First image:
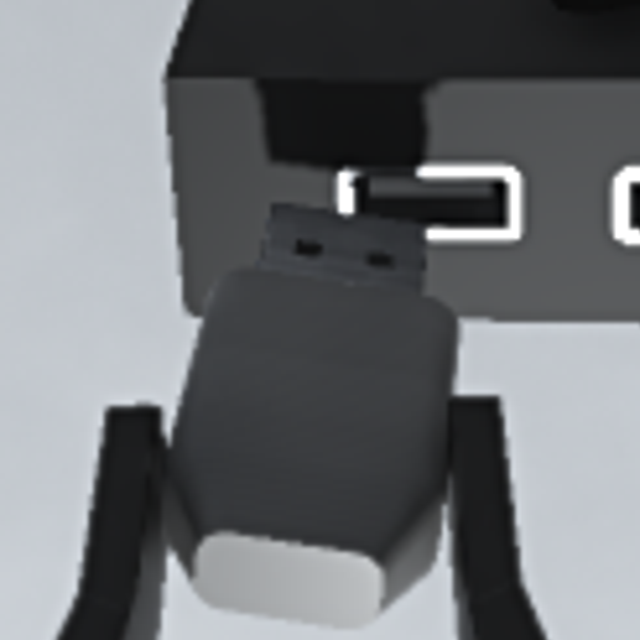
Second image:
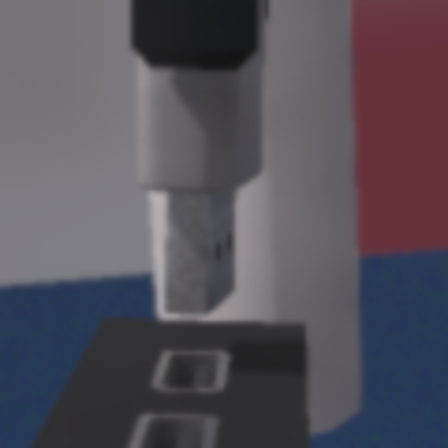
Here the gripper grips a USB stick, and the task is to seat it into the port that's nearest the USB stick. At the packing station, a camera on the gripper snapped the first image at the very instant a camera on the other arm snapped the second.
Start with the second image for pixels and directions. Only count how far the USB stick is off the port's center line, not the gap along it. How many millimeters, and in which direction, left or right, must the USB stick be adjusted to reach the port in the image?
1 mm, left
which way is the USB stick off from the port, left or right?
right
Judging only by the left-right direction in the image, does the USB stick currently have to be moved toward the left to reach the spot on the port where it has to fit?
Yes
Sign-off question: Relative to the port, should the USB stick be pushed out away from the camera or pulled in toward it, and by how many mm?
In toward the camera, 6 mm
